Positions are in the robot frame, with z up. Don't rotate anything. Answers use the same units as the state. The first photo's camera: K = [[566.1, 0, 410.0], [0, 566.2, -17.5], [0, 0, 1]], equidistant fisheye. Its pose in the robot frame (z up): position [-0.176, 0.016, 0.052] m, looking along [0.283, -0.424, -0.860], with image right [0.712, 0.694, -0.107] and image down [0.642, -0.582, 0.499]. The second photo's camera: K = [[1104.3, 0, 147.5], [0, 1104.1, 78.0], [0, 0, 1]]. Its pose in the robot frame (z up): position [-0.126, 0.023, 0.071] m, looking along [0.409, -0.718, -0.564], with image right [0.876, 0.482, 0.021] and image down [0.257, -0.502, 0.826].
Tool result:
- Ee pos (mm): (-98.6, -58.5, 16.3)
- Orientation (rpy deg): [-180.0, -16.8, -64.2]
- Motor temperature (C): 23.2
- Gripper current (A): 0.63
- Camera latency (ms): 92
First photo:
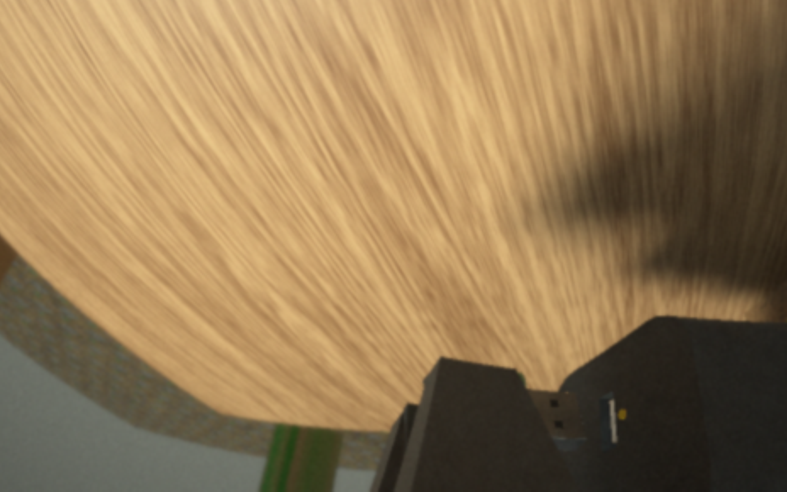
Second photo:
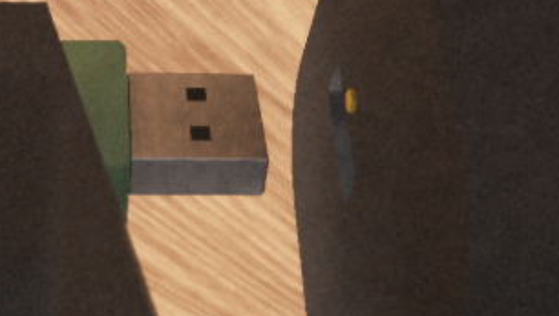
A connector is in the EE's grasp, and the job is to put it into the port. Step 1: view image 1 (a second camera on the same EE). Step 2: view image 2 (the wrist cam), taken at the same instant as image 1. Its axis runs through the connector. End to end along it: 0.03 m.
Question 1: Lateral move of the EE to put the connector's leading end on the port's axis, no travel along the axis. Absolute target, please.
(-98.5, -58.6, 16.1)
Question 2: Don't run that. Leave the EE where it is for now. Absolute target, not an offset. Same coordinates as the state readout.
(-98.6, -58.5, 16.3)
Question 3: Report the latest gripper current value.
0.63 A
